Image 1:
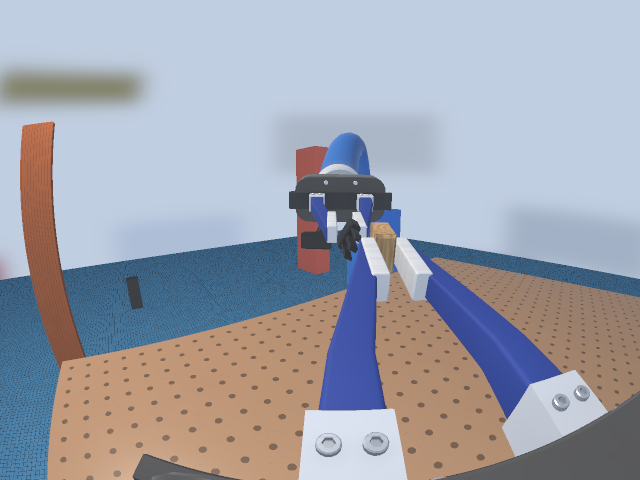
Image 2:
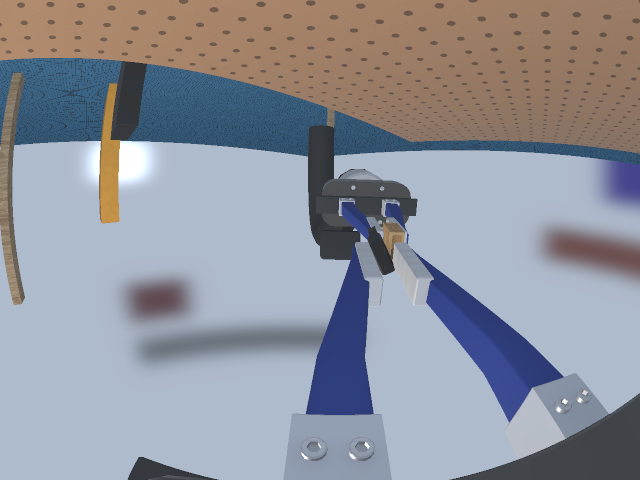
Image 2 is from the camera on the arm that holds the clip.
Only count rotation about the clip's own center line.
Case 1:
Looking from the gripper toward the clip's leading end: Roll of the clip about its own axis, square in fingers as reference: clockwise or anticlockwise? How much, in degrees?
anticlockwise, 28.2°
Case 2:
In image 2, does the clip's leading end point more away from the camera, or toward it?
away
